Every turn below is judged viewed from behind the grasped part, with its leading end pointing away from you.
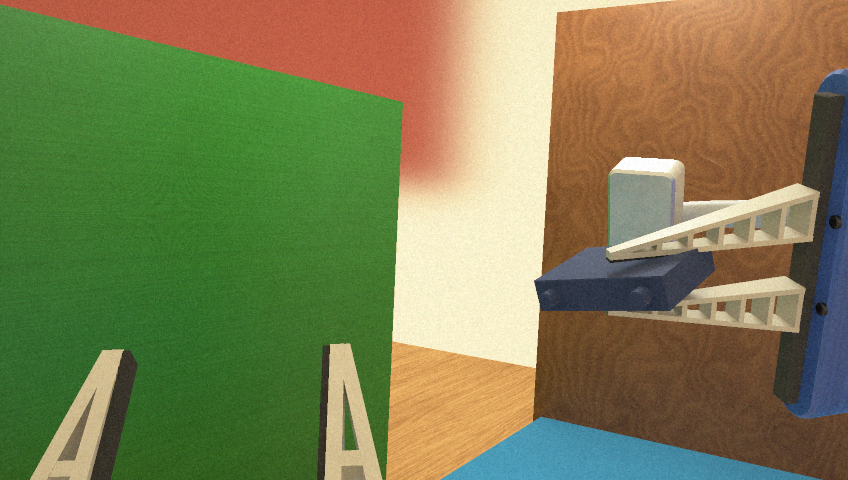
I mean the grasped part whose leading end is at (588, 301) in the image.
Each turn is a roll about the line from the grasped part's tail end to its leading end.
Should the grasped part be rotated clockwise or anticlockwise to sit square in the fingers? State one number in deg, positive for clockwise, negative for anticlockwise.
-16
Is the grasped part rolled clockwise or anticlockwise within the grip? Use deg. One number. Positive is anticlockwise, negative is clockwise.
-16
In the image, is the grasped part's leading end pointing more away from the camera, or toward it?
toward
